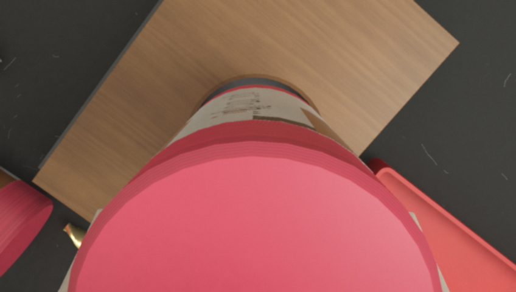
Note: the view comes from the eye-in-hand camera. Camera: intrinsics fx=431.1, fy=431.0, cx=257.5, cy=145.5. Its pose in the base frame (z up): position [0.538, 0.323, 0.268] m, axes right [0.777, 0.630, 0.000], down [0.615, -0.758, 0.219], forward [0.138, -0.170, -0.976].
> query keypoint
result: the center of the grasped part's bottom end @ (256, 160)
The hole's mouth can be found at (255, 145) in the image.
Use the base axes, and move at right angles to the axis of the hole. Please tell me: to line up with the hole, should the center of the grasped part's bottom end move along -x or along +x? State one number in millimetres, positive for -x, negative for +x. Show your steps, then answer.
Move right ≈ -0.7 mm, along [0.78, 0.63, 0.00]
Move down in the image ≈ 1.8 mm, along [0.63, -0.78, 0.00]
x: -0.7 × 0.78 + 1.8 × 0.63 = 0.6 mm
Final answer: -0.6
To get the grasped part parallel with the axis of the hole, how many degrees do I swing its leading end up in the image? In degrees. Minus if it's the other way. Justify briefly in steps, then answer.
Leading end at (256, 160)
50 mm back along its center line: (256, 199)
If it were straight, that would be at (256, 199)
The difference has a component of 0.0 px up in the image
At about 2.97 px/mm, that's 0.0 / 2.97 = 0.0 mm
Its tail end leans asin(0.0 / 50) = 0° that way
Final answer: 0
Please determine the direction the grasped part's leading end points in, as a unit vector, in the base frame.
[0.00, 0.00, -1.00]
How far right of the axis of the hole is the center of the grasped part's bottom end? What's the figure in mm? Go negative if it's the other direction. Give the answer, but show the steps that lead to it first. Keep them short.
Leading end at (256, 160), hole at (255, 145)
Gap along the axis ≈ 36.6 mm
Pushed straight in, it lands at (256, 142)
Its miss has a component of 1.4 px right
Scale that way ≈ 1.94 px/mm
Offset = 1.4 / 1.94 = 0.7 mm
Final answer: 0.7
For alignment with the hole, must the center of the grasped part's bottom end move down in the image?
yes
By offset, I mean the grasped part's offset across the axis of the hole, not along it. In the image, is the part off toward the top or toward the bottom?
Top
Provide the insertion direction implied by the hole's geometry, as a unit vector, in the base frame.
[0.00, 0.00, -1.00]
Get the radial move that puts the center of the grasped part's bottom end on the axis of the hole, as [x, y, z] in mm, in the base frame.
[0.6, -1.9, 0.0]
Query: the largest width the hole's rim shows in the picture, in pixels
135
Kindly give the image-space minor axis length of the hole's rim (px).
131
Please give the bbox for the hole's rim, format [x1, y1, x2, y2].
[187, 77, 322, 209]
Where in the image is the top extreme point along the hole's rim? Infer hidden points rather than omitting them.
(255, 77)
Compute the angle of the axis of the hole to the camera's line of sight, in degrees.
13
